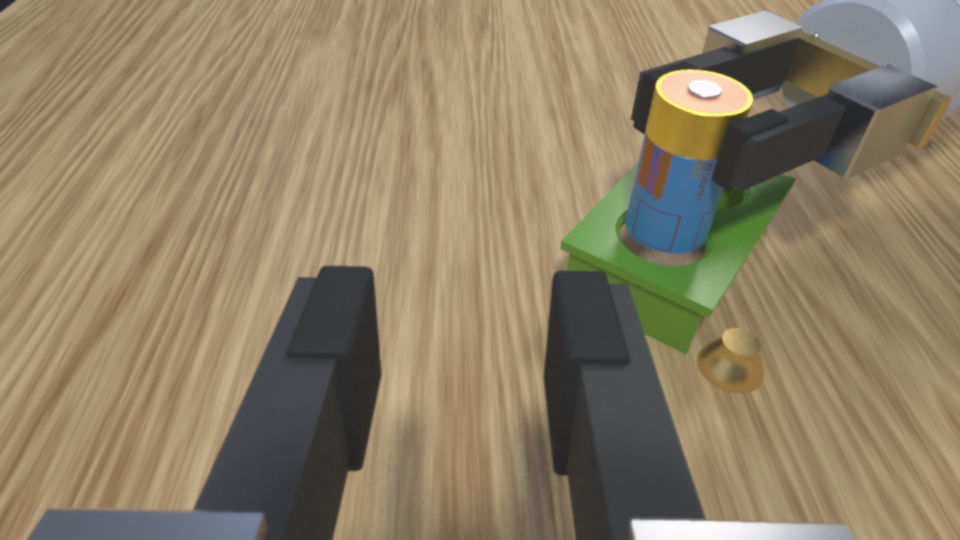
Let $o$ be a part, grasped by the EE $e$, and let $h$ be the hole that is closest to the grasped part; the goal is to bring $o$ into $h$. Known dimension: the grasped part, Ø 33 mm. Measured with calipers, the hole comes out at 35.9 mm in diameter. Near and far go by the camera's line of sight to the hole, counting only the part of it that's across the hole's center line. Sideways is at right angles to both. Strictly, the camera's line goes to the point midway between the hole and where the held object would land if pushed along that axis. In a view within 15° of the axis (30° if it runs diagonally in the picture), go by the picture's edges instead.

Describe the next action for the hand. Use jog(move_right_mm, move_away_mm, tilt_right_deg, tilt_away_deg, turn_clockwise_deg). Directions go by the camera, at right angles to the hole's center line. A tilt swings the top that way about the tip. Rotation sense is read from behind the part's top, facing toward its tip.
jog(0.0, 0.0, 0, 0, 0)
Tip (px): (665, 227)
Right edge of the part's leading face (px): (706, 237)
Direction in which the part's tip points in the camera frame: [-0.03, 0.73, 0.68]
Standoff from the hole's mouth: 2.9 mm
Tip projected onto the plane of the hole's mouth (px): (663, 233)
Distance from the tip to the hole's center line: 0.0 mm
